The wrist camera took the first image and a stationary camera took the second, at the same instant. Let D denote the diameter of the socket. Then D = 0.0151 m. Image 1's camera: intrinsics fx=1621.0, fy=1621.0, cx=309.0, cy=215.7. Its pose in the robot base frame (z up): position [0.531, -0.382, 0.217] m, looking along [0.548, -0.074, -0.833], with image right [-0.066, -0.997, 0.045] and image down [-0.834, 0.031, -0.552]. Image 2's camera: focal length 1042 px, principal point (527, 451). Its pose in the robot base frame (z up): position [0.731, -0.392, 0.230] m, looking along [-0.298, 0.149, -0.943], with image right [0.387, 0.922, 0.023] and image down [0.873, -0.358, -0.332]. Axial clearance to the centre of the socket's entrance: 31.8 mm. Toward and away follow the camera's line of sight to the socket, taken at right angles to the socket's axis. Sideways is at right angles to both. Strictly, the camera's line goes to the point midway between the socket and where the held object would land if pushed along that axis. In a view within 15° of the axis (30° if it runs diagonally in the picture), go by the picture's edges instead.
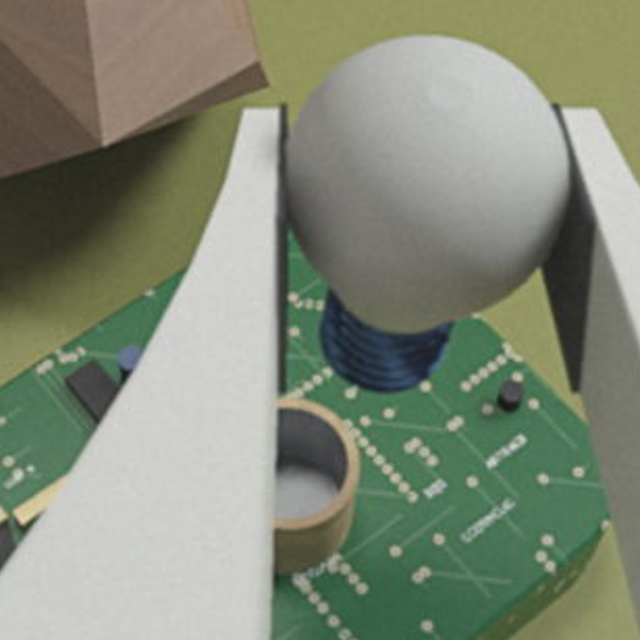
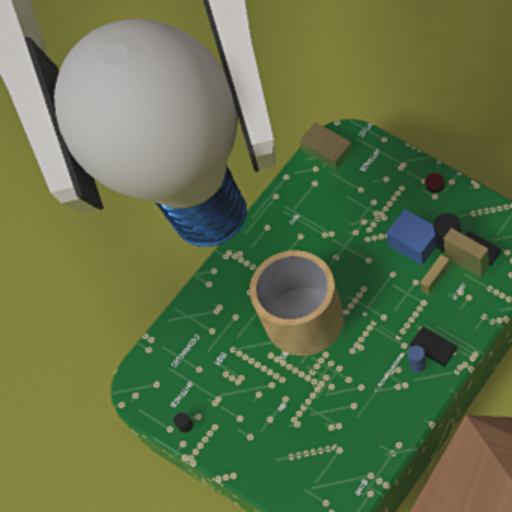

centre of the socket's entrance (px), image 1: (288, 461)
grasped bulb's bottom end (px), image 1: (381, 340)
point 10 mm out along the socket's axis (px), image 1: (291, 426)
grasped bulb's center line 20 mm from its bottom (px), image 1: (408, 239)
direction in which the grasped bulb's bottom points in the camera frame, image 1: [-0.10, 0.55, 0.83]
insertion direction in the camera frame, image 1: [-0.04, 0.55, 0.83]
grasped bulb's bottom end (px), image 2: (210, 215)
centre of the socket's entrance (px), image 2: (292, 287)
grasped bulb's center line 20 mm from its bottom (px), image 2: (171, 150)
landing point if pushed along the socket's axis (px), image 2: (250, 298)
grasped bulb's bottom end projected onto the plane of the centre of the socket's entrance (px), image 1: (360, 465)
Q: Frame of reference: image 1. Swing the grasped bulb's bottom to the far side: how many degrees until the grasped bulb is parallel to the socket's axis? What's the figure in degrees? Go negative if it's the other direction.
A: 1
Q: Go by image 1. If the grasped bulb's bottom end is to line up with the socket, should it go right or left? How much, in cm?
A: 0.89 cm left
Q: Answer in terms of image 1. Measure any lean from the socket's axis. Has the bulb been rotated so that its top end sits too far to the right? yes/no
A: yes
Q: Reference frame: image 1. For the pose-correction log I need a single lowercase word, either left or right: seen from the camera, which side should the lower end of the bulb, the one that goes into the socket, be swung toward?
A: right
